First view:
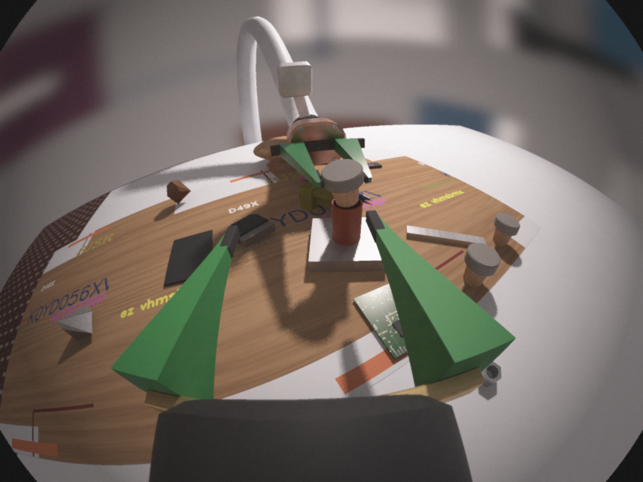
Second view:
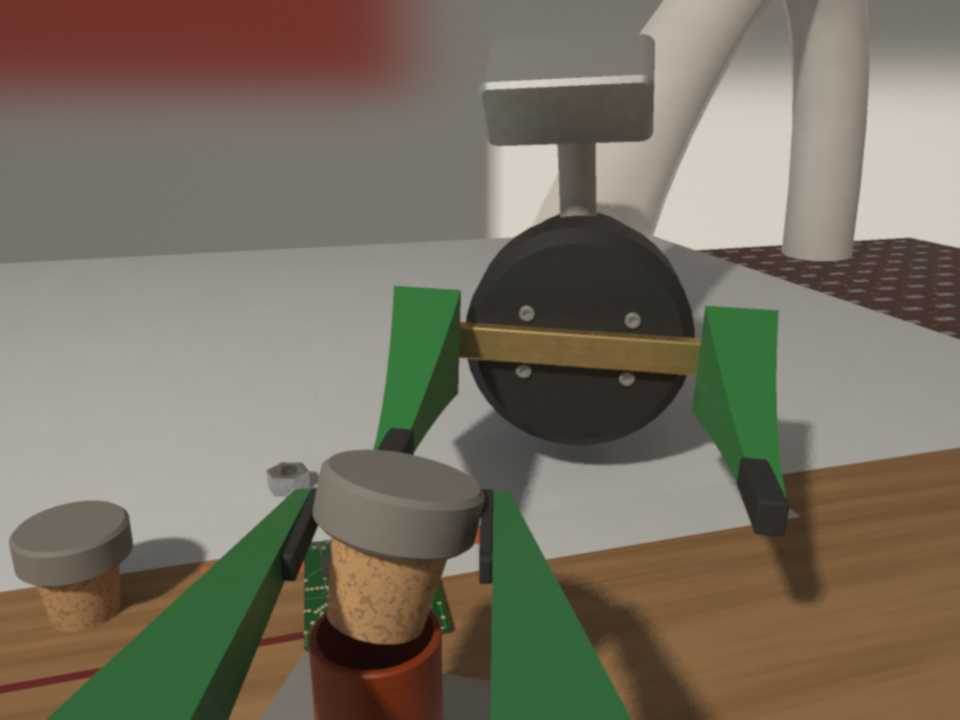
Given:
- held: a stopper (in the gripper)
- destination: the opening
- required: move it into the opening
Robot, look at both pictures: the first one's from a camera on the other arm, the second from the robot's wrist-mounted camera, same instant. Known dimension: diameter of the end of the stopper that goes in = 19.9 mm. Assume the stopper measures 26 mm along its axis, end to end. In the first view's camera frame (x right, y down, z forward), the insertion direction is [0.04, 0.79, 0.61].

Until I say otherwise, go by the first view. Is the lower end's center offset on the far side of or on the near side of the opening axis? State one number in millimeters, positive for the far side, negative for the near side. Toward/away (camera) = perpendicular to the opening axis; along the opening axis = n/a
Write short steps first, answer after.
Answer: The first view: lower end at [347, 199], opening at [347, 202]
The second view: lower end at [375, 618], opening at [375, 630]
Let g be the gap along the axis, d the offset away from the first view's camera, and s the offset to the right in the first view
s ≈ -0.1 mm
In the first view it looks 2.1 mm out along the axis: 0.88 g + 0.47 d = 2.1
In the second view it looks 2.0 mm out along the axis: 0.8 g - 0.54 d + 0.26 s = 2.0
Solving: g = 2.5 mm, d = -0.1 mm
Answer: -0.1
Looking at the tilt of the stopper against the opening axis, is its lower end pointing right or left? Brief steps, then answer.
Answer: Lower end at [347, 199]
20 mm back along its center line: [343, 177]
If it were straight, that would be at [347, 173]
The difference has a component of 4.3 px left
At about 1.49 px/mm, that's 4.3 / 1.49 = 2.9 mm
Its back end leans asin(2.9 / 20) = 8° that way, so its lower end points right
Answer: right
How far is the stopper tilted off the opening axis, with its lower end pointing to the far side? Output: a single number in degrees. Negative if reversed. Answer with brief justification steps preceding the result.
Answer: Lower end at [347, 199]
20 mm back along its center line: [343, 177]
If it were straight, that would be at [347, 173]
The difference has a component of 2.5 px to the near side
At about 0.54 px/mm, that's 2.5 / 0.54 = 4.6 mm
Its back end leans asin(4.6 / 20) = 13° that way, so its lower end points to the far side
Answer: 13
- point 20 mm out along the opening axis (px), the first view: [347, 176]
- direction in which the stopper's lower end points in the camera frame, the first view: [0.21, 0.62, 0.76]
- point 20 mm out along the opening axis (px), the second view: [370, 528]
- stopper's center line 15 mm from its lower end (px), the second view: [392, 536]
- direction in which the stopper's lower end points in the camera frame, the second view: [-0.21, 0.97, 0.13]
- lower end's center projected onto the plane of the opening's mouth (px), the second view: [376, 630]
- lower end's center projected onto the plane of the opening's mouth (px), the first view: [347, 202]
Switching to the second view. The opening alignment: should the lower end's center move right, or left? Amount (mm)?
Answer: 0.1 mm left
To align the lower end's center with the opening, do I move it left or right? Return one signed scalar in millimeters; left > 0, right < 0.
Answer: 0.1
